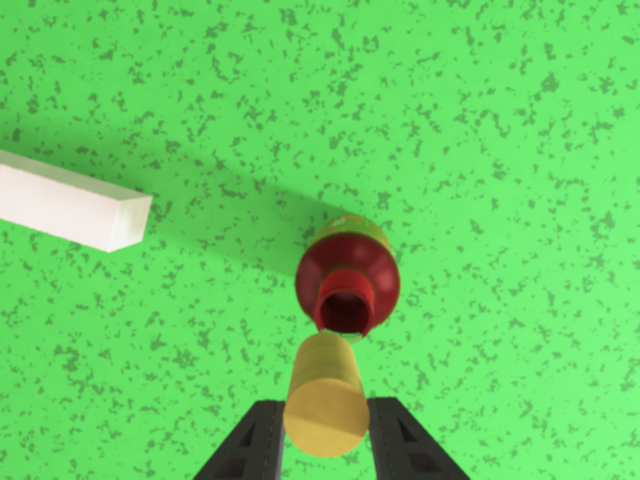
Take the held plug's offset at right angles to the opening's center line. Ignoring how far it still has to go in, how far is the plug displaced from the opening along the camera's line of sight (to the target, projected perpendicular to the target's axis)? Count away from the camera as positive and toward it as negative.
+1 mm
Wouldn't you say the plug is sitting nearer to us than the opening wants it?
No
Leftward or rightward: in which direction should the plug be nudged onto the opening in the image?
Rightward
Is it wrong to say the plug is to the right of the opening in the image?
Yes
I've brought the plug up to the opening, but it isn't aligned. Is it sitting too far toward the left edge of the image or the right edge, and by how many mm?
The left edge, 4 mm
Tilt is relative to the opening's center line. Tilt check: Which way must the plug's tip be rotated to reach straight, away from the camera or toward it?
The tip must be rotated 2° away from the camera.
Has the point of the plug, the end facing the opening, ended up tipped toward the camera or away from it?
Toward the camera
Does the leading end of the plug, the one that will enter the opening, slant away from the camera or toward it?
toward
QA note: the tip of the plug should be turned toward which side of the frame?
Right
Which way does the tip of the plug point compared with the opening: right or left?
Left
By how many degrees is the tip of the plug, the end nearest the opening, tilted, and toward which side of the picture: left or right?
5° to the left
